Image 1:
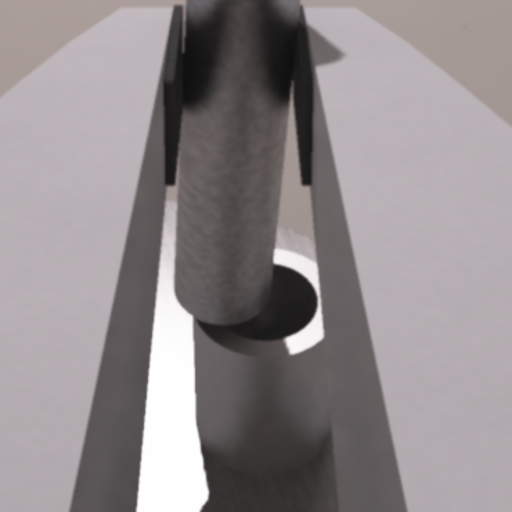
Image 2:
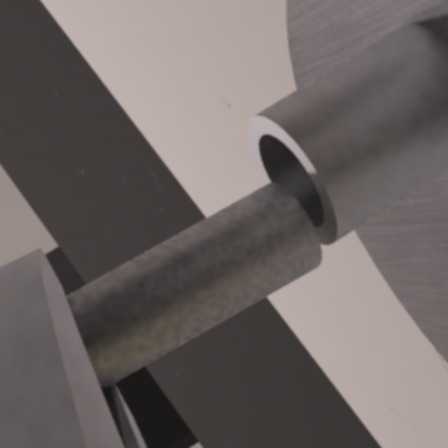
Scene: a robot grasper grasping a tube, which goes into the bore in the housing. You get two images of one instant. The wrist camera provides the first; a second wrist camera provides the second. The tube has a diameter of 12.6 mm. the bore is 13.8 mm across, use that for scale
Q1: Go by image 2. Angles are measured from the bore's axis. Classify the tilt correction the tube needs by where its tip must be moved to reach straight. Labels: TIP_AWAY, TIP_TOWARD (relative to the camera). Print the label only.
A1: TIP_TOWARD
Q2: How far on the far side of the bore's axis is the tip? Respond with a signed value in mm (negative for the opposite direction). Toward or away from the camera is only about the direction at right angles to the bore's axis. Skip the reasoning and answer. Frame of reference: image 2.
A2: 3
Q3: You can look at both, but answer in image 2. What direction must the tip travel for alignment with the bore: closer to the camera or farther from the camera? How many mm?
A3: 3 mm closer
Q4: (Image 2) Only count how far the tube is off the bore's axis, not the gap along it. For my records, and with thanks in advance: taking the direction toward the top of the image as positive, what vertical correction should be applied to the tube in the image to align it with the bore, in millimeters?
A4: +5 mm
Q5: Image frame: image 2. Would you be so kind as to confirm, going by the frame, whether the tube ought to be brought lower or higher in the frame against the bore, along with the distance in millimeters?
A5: Higher, 5 mm
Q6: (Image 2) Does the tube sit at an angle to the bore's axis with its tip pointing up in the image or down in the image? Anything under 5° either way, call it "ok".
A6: ok
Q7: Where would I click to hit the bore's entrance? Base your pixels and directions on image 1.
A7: x=265, y=300
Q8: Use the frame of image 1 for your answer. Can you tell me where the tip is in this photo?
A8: x=222, y=287
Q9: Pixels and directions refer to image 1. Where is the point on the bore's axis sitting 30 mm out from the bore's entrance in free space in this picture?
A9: x=268, y=120
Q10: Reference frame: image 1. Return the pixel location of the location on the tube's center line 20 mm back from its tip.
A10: x=230, y=173
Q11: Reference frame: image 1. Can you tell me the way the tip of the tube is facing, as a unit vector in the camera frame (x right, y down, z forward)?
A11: [-0.06, 0.81, 0.58]
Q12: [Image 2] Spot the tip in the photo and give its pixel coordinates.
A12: x=292, y=225
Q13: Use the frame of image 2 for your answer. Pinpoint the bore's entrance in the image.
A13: x=290, y=181
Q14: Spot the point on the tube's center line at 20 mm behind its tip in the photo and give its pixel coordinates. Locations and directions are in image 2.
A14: x=161, y=299
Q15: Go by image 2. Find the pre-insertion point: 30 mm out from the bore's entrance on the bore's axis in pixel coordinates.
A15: x=93, y=302
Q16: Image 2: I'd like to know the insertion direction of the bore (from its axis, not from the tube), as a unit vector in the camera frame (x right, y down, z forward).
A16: [0.85, -0.52, 0.07]
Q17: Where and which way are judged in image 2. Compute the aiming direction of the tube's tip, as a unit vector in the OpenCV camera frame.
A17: [0.87, -0.48, 0.12]
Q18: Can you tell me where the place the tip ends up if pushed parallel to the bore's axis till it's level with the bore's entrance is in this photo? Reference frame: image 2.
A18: x=305, y=217
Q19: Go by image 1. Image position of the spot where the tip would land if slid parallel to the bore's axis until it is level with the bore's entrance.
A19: x=222, y=298
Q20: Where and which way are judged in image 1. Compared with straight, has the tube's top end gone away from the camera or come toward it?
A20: Toward
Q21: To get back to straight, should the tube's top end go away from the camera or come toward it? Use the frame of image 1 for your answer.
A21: Away
